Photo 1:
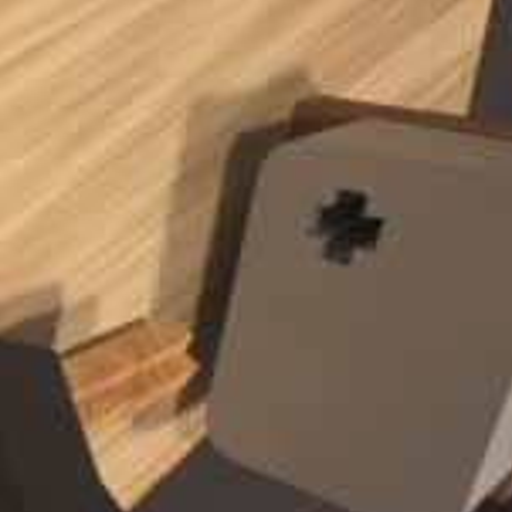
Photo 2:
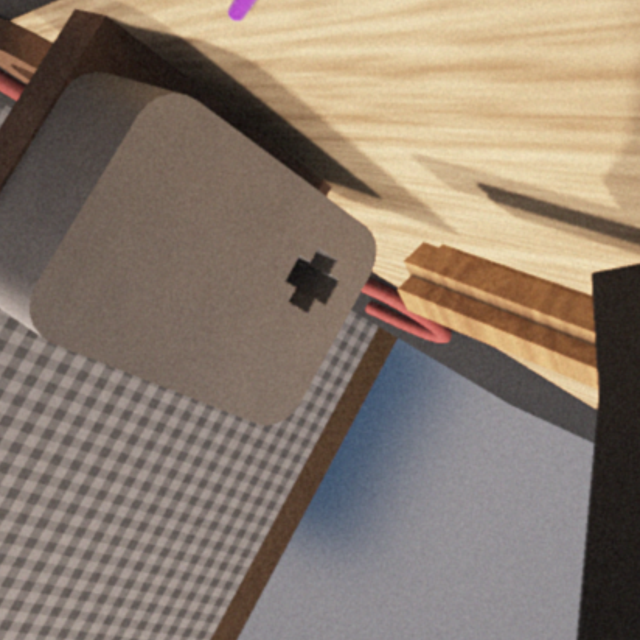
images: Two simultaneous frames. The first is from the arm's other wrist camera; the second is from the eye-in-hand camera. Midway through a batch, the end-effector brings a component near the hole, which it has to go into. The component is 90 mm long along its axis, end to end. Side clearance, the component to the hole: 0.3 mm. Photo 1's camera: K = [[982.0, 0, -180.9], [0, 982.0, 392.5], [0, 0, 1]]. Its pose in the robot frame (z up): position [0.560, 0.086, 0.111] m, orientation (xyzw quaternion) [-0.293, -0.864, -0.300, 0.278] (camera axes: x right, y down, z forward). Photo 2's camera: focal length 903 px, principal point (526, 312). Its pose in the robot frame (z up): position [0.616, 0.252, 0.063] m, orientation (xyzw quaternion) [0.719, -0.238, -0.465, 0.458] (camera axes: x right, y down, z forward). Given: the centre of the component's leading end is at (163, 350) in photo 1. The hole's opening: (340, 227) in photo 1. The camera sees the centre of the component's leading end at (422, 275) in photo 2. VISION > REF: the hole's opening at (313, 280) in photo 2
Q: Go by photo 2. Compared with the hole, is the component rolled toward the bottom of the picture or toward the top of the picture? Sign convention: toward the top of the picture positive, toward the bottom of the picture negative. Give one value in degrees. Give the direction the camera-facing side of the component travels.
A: 23

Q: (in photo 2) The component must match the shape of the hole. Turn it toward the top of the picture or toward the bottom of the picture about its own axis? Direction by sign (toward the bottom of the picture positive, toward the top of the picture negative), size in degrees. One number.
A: 23

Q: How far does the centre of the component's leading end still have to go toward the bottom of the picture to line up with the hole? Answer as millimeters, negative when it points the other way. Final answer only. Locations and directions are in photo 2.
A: 9

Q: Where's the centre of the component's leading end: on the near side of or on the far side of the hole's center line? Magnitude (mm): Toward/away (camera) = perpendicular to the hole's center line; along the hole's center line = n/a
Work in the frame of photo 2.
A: Near side, 13 mm

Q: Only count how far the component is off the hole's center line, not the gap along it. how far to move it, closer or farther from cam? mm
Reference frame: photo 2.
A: farther, 13 mm

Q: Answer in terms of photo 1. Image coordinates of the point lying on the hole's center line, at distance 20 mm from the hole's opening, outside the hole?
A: (283, 252)

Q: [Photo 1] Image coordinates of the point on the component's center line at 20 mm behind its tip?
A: (86, 388)

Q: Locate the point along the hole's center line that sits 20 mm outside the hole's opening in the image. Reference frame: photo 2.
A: (379, 309)

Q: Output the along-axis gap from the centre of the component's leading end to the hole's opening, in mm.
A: 38 mm

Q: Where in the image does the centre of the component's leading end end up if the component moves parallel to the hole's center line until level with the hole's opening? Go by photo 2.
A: (283, 221)

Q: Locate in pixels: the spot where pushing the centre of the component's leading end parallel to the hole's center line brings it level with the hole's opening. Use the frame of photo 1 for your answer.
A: (282, 293)
